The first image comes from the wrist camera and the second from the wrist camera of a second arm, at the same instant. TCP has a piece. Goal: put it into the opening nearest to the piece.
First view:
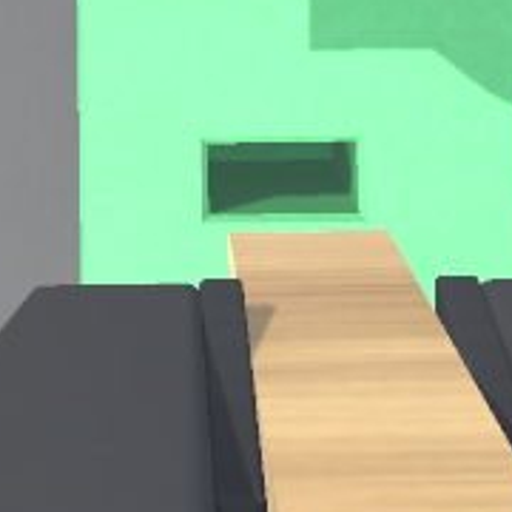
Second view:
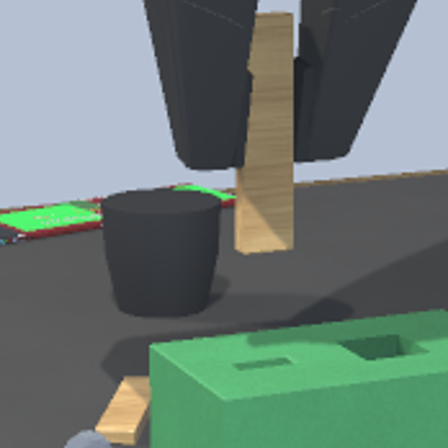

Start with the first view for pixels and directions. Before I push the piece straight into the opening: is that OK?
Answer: Yes. It's lined up and straight, so push it straight in.
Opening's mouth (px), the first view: [283, 179]
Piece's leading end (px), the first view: [309, 261]
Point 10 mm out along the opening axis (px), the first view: [296, 217]
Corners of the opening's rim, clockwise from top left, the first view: [207, 144], [357, 142], [359, 214], [208, 216]
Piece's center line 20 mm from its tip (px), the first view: [354, 392]
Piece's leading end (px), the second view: [264, 250]
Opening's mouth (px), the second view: [263, 362]
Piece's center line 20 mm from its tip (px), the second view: [264, 123]
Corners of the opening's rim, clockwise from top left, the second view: [230, 361], [285, 354], [296, 362], [241, 369]
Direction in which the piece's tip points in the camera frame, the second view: [0.02, 0.98, 0.21]
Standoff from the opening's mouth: 18.1 mm
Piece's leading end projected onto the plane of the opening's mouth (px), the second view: [264, 362]
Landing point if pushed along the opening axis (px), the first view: [283, 185]
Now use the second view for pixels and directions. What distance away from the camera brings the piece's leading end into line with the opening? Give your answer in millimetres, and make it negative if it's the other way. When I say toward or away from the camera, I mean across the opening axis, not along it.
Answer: 0.4
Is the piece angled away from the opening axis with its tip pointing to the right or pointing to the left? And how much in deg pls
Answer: 0°
